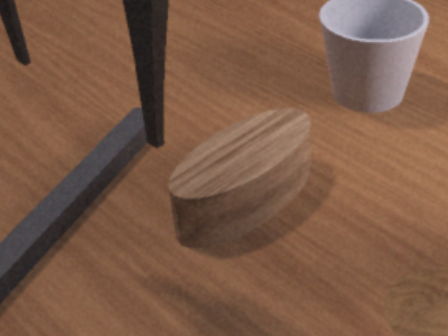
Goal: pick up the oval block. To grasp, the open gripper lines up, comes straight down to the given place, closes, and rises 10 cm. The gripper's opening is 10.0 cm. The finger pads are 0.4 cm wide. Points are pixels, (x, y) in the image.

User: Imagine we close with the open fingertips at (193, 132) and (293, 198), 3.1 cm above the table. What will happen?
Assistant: It's held firmly, and lifts cleanly.
